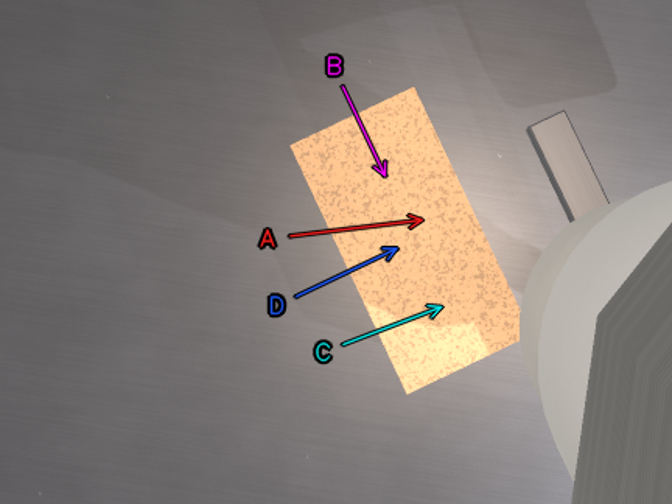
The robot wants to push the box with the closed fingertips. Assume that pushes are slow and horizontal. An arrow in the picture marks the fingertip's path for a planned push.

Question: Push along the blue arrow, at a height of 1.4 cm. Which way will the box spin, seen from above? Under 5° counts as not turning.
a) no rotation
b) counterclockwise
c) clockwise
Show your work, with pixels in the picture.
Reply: The push goes from [295, 296] to [396, 248].
In the picture, it goes mostly right.
The center of mass is at [417, 239].
The push's line passes through the center of mass.
Pushing right, through the center of mass, slides it with almost no turn.
Answer: a
